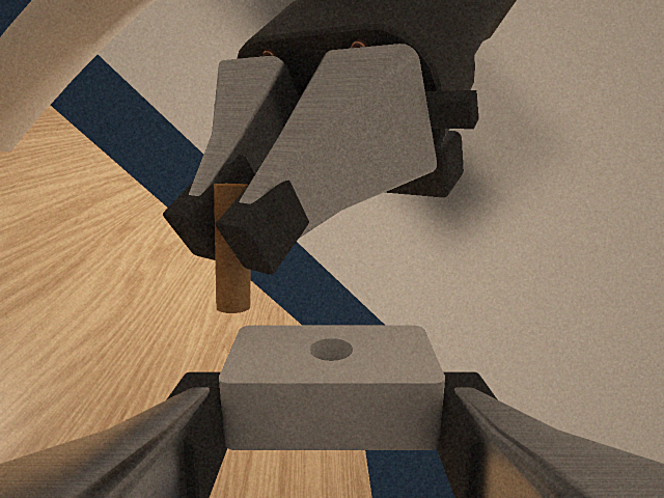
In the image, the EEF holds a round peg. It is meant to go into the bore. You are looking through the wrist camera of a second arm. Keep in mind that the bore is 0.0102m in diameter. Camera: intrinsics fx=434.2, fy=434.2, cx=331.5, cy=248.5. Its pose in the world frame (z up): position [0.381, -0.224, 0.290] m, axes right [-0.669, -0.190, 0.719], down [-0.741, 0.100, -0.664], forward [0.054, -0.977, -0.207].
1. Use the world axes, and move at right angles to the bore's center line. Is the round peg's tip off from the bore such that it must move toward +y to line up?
yes

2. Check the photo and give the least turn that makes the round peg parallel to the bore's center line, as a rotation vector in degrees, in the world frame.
[-4, 1, 4]

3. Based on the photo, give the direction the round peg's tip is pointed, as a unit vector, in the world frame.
[-0.69, -0.10, -0.72]

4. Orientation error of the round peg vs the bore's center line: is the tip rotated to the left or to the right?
left

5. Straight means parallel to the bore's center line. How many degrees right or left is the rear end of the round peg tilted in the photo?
3° right.

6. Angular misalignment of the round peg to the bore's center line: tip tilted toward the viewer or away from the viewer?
toward

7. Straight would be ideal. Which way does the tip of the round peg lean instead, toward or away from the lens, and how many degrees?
Toward the lens, 5°

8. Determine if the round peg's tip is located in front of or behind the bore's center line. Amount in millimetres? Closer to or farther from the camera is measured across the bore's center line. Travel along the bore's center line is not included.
behind, 25 mm

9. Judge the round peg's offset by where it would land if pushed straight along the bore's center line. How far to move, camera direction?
25 mm toward the camera.

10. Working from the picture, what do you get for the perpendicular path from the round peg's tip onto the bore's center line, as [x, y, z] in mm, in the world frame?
[-24.4, 15.7, 19.9]
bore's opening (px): (331, 349)
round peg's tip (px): (233, 307)
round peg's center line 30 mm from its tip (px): (232, 201)
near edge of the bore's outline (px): (334, 360)
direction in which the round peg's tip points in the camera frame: [-0.04, 0.98, 0.21]

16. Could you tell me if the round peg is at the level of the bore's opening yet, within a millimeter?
yes
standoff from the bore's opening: 1 mm
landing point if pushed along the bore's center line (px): (233, 309)
